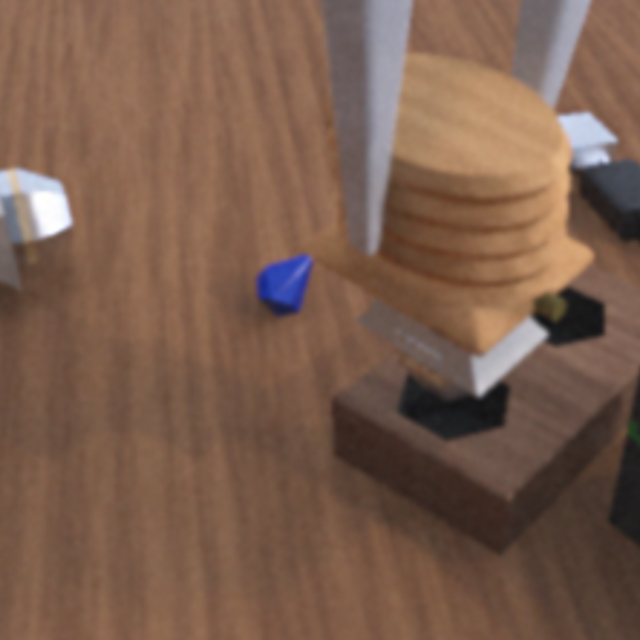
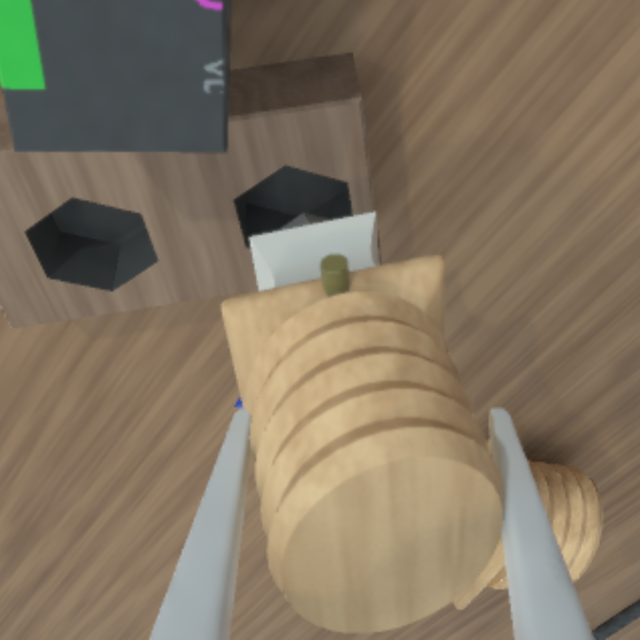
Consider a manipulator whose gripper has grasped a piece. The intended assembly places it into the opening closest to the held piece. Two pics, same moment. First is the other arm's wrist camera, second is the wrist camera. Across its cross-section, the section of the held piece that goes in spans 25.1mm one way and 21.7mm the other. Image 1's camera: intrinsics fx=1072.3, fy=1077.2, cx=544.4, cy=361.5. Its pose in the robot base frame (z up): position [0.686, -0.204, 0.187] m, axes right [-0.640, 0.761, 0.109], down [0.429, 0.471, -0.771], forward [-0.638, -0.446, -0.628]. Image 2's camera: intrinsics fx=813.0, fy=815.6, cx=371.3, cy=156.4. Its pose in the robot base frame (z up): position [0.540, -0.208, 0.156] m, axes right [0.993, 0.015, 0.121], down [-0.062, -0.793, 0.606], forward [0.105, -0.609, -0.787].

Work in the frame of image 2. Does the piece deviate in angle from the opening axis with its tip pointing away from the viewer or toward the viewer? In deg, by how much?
away, 1°
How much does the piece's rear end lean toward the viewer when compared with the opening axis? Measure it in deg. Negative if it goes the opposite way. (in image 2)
+1
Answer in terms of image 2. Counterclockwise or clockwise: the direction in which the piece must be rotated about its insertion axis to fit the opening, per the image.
counterclockwise
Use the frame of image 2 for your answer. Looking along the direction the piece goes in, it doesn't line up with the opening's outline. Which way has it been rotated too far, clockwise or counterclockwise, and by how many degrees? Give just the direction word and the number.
clockwise 3
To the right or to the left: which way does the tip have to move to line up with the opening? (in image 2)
left
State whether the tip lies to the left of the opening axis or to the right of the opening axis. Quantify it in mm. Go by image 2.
right, 2.0 mm
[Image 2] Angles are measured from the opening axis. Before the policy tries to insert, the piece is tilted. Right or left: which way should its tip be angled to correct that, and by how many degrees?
Right, 7 degrees
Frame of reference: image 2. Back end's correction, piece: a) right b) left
b
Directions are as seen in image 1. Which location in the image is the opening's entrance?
[454, 399]
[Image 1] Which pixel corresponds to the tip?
[452, 376]
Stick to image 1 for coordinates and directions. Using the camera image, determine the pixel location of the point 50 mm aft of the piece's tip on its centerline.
[447, 200]
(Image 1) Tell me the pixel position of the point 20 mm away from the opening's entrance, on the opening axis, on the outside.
[459, 332]
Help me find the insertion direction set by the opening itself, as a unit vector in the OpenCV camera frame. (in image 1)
[-0.11, 0.77, 0.63]
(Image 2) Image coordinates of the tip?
[306, 239]
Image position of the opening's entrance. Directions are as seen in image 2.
[295, 215]
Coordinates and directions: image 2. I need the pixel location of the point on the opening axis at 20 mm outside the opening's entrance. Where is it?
[300, 281]
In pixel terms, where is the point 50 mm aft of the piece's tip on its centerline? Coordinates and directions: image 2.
[362, 436]
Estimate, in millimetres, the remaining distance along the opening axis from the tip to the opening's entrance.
8.4 mm
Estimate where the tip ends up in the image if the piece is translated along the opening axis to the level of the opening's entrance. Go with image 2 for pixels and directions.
[304, 213]
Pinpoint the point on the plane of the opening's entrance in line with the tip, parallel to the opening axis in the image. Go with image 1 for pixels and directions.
[450, 404]
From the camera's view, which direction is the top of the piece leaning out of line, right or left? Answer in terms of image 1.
Left
